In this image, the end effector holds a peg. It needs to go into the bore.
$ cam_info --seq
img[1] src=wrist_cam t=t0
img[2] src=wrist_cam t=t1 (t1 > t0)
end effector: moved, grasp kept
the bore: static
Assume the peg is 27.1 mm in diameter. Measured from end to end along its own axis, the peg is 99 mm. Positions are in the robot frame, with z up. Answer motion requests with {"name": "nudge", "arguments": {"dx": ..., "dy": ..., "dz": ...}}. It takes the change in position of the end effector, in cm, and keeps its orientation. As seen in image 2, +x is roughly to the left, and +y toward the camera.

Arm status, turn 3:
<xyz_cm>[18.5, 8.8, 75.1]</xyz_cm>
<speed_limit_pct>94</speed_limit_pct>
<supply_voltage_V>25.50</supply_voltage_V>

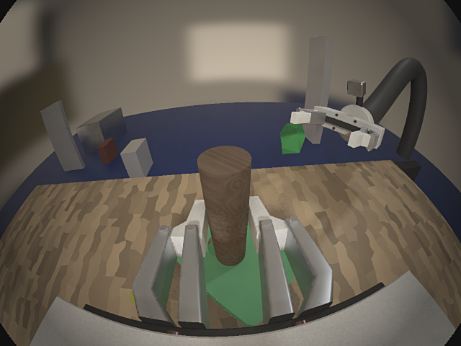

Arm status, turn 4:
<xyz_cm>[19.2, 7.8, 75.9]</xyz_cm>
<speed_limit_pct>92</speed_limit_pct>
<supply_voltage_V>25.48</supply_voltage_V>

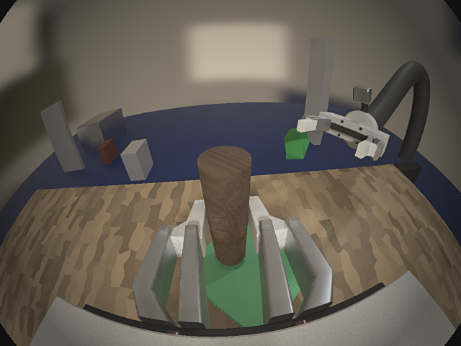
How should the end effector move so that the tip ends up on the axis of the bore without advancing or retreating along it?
{"name": "nudge", "arguments": {"dx": 0.1, "dy": -0.1, "dz": 0.0}}
